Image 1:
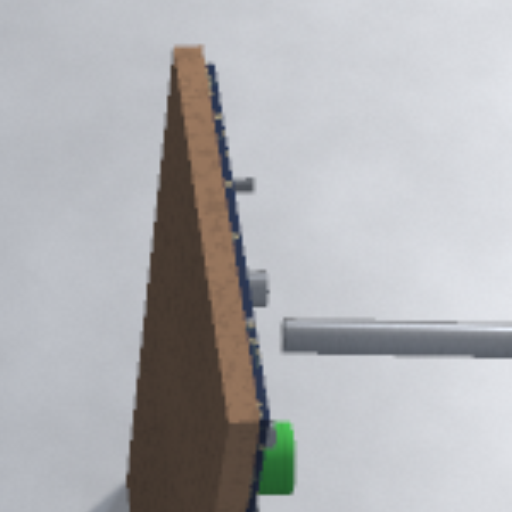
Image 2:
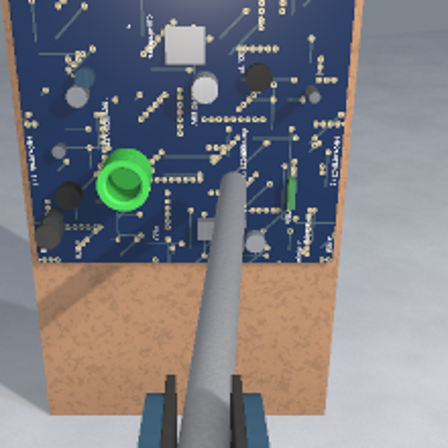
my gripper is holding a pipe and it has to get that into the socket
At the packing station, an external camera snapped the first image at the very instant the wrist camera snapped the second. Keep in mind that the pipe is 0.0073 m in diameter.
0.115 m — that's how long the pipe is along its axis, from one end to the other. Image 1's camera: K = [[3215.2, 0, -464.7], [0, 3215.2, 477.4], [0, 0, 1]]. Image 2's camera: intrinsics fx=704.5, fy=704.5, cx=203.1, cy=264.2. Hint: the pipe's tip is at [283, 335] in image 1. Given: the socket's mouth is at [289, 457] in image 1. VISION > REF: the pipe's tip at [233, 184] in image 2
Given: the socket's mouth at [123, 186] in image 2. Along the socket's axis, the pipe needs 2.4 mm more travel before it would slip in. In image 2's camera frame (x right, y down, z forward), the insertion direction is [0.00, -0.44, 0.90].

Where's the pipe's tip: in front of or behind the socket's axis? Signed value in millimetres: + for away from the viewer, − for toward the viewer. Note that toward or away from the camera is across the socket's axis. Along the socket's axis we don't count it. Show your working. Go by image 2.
Image 2: tip at [233, 184], socket at [123, 186]
Image 1: tip at [283, 335], socket at [289, 457]
Let g be the gap along the axis, d the offset away from image 2's camera, and s the offset to the right in image 2
s ≈ 30.4 mm
In image 2 it looks -9.7 mm out along the axis: 0.35 g + 0.91 d - 0.2 s = -9.7
In image 1 it looks -0.5 mm out along the axis: 0.99 g - 0.11 d - 0.11 s = -0.5
Solving: g = 2.3 mm, d = -4.9 mm
So: -4.9
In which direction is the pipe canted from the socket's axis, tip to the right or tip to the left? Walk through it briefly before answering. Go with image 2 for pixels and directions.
Tip at [233, 184]
50 mm back along its center line: [224, 263]
If it were straight, that would be at [242, 263]
The difference has a component of 18.0 px to the left
At about 4.72 px/mm, that's 18.0 / 4.72 = 3.8 mm
Its tail end leans asin(3.8 / 50) = 4° that way, so its tip points to the right
So: right
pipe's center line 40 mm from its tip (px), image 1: [482, 340]
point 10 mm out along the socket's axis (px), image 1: [340, 455]
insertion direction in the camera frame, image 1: [-1.00, 0.03, 0.07]
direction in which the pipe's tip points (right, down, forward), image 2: [0.08, -0.44, 0.90]
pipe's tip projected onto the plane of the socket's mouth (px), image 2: [233, 181]
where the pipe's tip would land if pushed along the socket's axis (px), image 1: [271, 336]
